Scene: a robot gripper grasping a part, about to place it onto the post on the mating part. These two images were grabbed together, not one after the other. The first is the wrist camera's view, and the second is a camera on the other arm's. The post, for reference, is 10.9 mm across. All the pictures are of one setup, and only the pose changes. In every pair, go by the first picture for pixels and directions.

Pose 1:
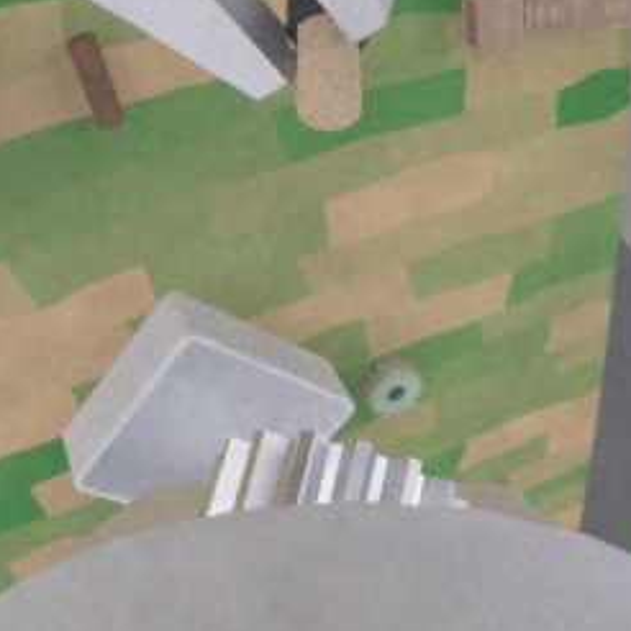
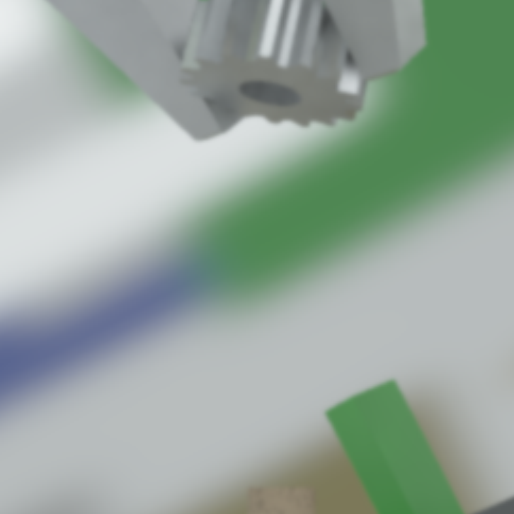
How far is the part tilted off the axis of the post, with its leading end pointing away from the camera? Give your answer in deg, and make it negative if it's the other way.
-0.3
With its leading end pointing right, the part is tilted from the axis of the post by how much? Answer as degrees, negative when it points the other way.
13.5
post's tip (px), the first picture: [329, 108]

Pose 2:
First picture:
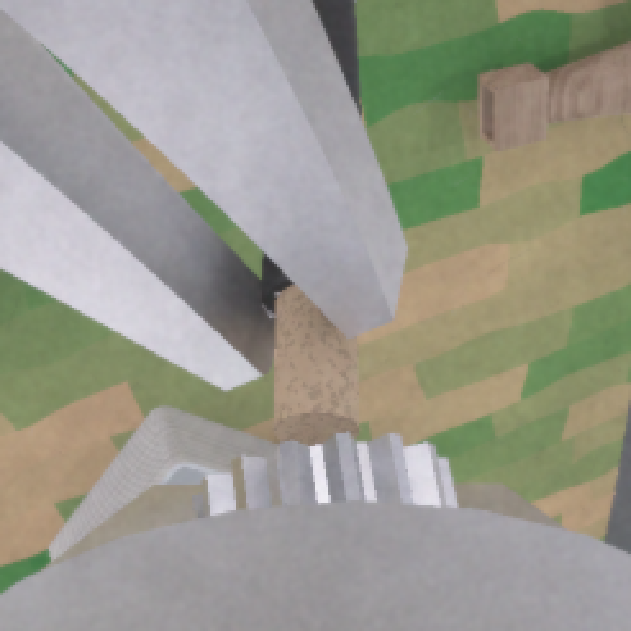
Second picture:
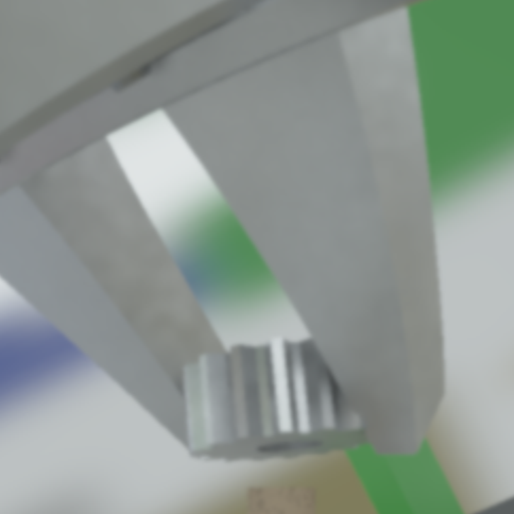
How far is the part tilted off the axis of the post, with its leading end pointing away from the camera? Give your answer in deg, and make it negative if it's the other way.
-0.4
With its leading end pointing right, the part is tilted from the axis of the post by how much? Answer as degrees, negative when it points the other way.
-7.6
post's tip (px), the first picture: [316, 431]

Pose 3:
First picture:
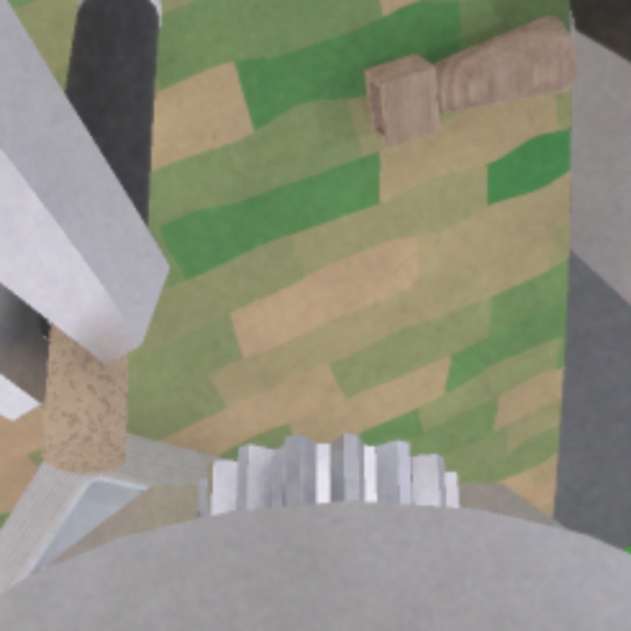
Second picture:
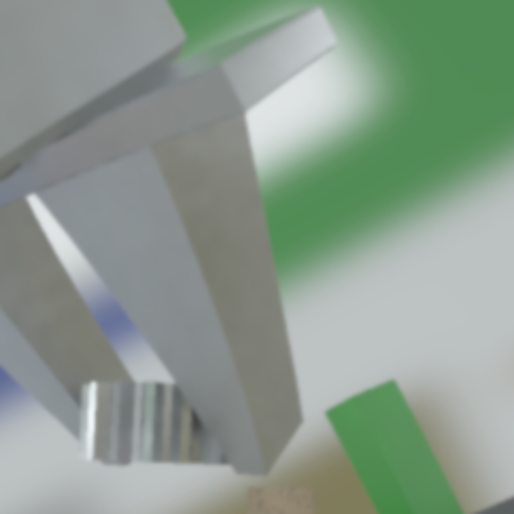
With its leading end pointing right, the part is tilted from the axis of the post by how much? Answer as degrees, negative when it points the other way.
3.5
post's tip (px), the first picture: [83, 457]
